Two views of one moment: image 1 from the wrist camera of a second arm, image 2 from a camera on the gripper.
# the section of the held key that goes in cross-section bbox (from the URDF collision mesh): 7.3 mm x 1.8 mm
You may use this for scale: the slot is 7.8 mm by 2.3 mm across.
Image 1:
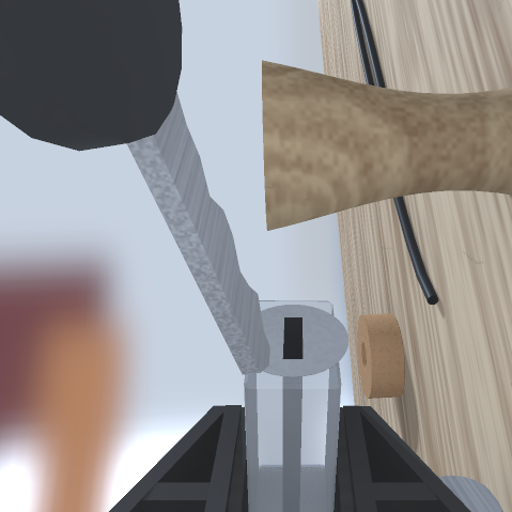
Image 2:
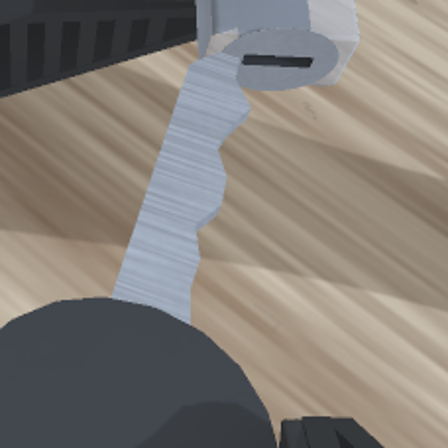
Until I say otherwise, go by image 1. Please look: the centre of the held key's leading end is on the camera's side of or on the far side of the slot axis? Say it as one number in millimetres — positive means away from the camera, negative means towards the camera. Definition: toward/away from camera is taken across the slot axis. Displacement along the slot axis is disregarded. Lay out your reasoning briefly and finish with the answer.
Image 1: tip at (261, 357), slot at (293, 337)
Image 2: tip at (227, 61), slot at (277, 61)
Let g be the gap along the axis, d the offset away from image 1's camera, and s the offset to the right in image 1
s ≈ -3.6 mm
In image 1 it looks -2.1 mm out along the axis: 0.78 g + 0.62 d + 0.02 s = -2.1
In image 2 it looks -5.2 mm across the axis (right is positive): 0.97 d - 0.24 s = -5.2
Solving: g = 2.4 mm, d = -6.3 mm
So: -6.3
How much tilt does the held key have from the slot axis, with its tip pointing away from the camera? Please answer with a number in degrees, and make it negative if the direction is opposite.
17
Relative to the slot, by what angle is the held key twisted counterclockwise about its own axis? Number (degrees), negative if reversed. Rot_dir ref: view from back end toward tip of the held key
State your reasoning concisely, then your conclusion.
Across its tip, its midline runs from (252, 357) to (269, 356)
Matched to the slot, that would run from (252, 358) to (269, 355)
So it's rolled about 2° clockwise
So: -2
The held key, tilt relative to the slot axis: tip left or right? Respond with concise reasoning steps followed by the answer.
Tip at (261, 357)
30 mm back along its center line: (157, 120)
If it were straight, that would be at (255, 71)
The difference has a component of 85.0 px left
At about 13.21 px/mm, that's 85.0 / 13.21 = 6.4 mm
Its back end leans asin(6.4 / 30) = 12° that way, so its tip points right
So: Right
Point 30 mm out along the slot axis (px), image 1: (296, 87)
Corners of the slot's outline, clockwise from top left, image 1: (284, 317), (302, 317), (303, 359), (282, 359)
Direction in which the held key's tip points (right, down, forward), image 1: [0.18, 0.75, 0.64]
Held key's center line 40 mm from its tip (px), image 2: (120, 420)
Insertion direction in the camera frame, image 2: [0.01, -0.84, 0.54]
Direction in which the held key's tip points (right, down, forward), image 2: [0.28, -0.66, 0.70]
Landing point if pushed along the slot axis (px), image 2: (226, 41)
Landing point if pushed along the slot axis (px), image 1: (261, 375)
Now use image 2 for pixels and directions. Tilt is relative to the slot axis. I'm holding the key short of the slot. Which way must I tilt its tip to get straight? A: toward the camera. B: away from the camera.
A
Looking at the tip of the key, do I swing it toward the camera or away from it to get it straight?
Toward
